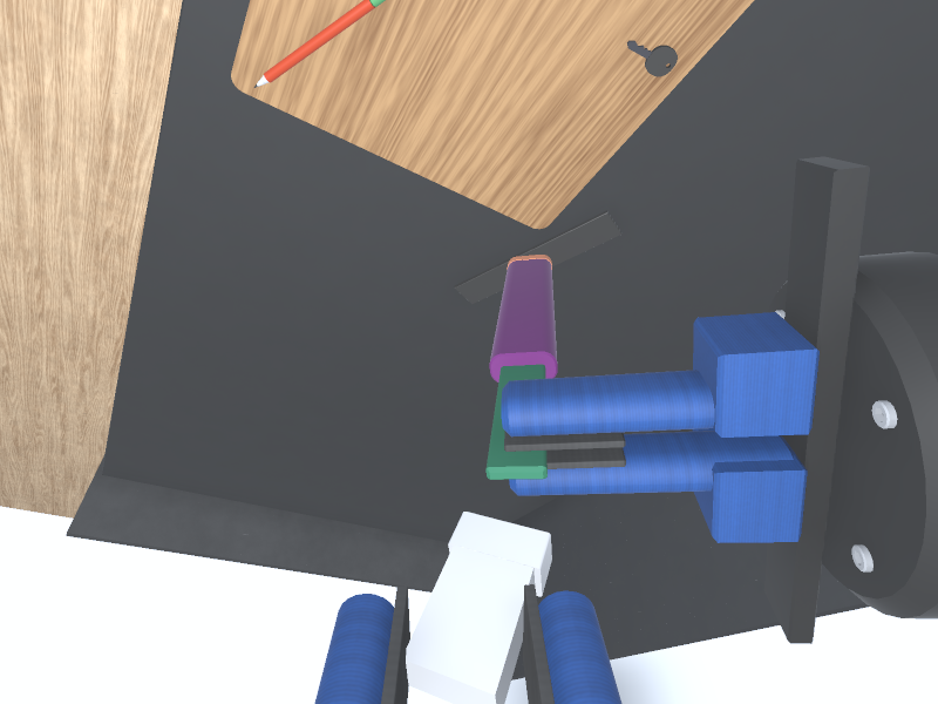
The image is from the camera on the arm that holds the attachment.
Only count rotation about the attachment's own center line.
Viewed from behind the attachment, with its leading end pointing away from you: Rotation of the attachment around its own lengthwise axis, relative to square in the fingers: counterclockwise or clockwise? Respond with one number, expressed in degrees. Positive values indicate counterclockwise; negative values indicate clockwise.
+6
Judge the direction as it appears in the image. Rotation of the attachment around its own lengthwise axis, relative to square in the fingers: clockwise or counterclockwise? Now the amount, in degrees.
Counterclockwise, 6°
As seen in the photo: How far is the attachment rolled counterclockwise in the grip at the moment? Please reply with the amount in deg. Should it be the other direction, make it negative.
+6
